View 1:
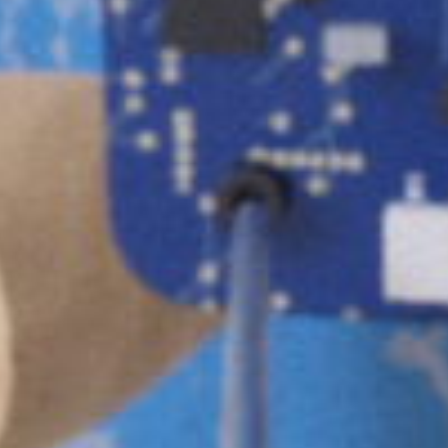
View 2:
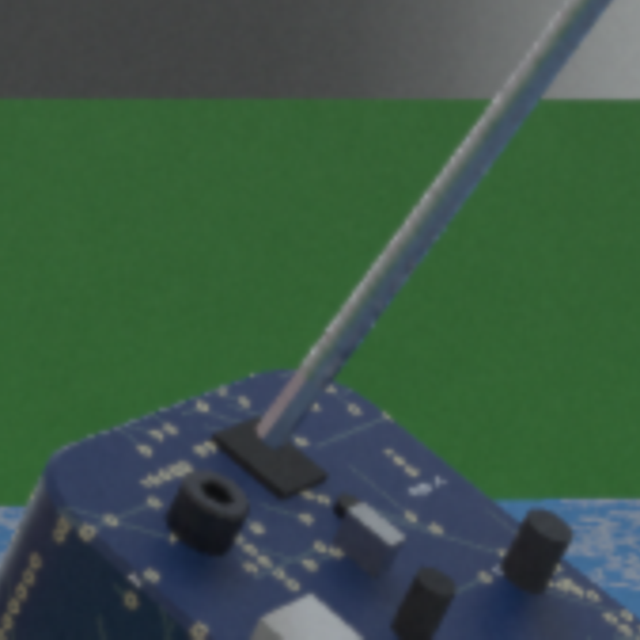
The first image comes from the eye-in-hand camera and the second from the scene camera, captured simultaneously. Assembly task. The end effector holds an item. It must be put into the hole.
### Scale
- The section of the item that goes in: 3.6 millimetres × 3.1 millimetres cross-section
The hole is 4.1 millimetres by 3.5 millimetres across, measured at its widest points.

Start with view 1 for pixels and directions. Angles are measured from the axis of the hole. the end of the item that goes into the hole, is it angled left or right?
left

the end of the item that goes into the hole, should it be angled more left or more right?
right

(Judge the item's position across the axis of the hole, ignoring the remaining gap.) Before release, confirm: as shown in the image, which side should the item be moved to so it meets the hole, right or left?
Left

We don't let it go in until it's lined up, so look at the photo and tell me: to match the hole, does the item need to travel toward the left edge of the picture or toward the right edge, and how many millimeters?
Toward the left edge, 2.2 mm
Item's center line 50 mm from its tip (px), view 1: (246, 422)

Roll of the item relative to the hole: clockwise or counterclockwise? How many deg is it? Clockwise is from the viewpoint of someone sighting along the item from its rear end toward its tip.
Can't tell exactly from this view: probably between 11 deg clockwise and 21 deg counterclockwise. A closer look or another angle would help.
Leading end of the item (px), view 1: (252, 217)

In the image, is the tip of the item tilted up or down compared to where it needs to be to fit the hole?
up

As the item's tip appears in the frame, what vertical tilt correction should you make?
Tip tilted down
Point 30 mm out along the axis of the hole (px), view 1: (185, 289)
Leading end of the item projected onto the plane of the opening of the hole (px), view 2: (238, 501)
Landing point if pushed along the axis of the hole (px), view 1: (267, 196)
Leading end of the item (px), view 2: (269, 437)
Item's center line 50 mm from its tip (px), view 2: (510, 108)
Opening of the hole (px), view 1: (247, 205)

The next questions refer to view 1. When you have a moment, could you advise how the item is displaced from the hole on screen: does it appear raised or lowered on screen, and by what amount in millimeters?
Raised, 1.2 mm
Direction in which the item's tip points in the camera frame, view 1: [0.00, -0.39, 0.92]
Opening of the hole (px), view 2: (217, 491)
